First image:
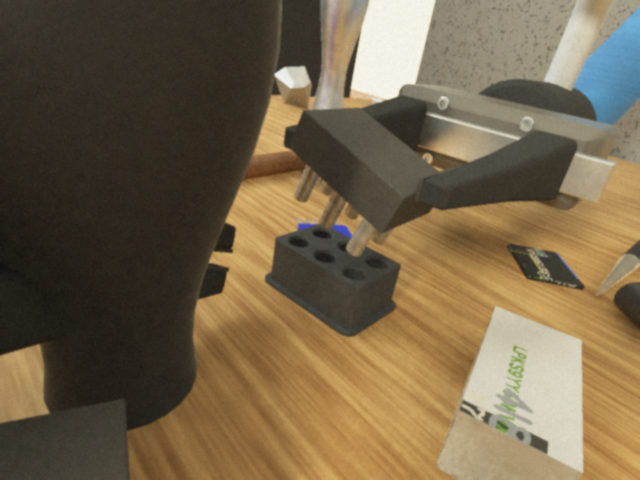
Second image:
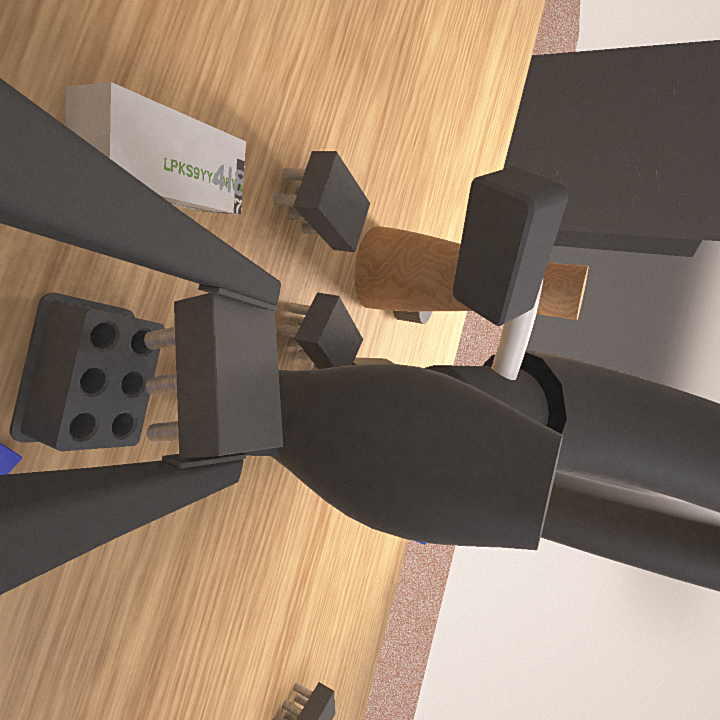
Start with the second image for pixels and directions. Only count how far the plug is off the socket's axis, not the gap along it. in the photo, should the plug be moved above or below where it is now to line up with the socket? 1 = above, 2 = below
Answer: 2
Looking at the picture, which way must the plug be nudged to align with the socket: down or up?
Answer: Down
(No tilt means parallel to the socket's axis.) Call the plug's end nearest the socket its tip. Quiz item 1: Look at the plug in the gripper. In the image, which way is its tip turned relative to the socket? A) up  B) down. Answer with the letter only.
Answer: B
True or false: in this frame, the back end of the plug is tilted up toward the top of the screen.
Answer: True
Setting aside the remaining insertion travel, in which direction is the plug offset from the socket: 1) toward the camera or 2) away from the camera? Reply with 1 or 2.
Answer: 2
